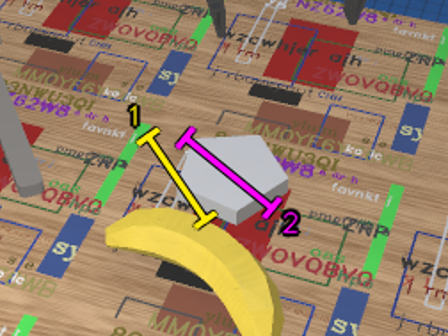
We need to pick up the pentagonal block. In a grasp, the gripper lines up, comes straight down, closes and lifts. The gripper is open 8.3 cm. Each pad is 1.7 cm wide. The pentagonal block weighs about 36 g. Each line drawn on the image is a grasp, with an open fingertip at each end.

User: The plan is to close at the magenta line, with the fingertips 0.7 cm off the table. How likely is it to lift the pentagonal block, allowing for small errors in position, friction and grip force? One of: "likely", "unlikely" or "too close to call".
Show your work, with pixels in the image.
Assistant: Open fingertips: [185, 137] and [272, 208]
Way in: clear.
The fingers overlap it by 0.6 cm from their tips.
Width at the pads: 6.5 cm
Once gripped, the pads press on it head-on.
Weight: about 36 g
Center of mass: [230, 175], 0.3 cm horizontally from the middle of where it's gripped
The pads can hold that.
Answer: likely
